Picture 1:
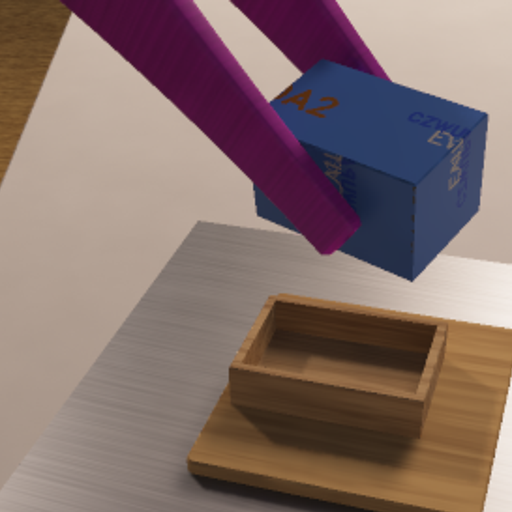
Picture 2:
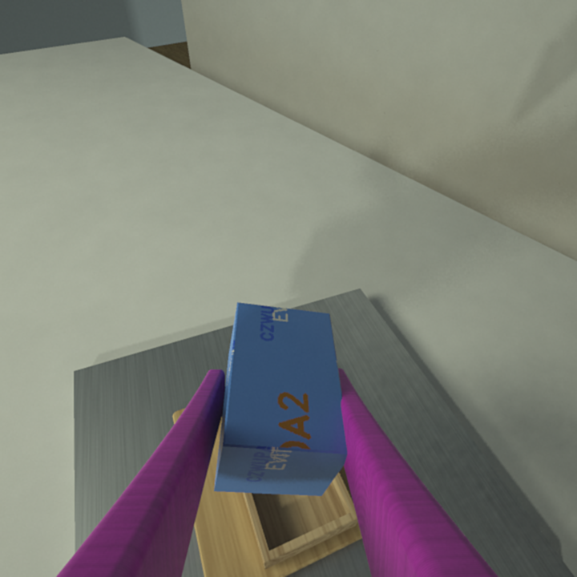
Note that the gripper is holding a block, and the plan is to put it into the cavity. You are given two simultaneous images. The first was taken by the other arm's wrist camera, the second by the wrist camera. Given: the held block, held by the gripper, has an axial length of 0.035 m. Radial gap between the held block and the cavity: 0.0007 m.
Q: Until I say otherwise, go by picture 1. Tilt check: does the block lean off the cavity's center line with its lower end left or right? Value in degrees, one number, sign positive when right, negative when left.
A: 3
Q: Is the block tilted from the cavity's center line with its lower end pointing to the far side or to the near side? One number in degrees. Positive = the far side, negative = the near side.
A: 10
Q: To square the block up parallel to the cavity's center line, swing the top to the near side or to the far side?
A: Far side
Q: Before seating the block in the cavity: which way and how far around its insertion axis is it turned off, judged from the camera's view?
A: clockwise 21°
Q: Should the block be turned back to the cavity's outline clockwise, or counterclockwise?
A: counterclockwise
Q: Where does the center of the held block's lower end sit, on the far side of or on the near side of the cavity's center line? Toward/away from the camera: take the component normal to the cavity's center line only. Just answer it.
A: Far side
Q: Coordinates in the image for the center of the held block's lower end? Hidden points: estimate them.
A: (366,214)
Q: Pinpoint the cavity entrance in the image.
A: (341,344)
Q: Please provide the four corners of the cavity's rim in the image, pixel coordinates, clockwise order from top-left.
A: (275,300), (437,325), (415,393), (240,363)
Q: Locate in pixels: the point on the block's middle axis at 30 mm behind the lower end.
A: (365,133)
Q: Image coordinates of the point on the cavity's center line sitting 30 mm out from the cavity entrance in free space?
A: (344,269)
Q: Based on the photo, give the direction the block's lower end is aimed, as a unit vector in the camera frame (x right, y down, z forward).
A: [0.09, 0.61, 0.79]
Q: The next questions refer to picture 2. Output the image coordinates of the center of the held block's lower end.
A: (269,417)
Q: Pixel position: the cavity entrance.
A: (286,465)
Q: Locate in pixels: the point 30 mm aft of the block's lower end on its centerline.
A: (283,375)
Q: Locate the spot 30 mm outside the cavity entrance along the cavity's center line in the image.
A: (287,441)
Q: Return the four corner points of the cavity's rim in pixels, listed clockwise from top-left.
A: (230,425), (299,400), (350,512), (269,551)
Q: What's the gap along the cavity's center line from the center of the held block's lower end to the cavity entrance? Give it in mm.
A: 47.4 mm
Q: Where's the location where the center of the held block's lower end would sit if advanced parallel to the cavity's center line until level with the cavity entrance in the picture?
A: (270,460)
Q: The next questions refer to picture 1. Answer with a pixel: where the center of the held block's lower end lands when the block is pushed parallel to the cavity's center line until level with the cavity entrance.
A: (360,336)
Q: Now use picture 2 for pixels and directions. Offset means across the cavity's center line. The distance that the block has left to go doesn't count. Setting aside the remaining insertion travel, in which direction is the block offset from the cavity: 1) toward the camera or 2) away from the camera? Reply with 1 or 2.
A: 2
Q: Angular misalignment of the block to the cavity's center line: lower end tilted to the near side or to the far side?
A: Near side
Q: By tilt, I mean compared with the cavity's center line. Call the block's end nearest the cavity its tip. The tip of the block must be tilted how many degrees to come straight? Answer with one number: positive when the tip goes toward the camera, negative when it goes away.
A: -3°
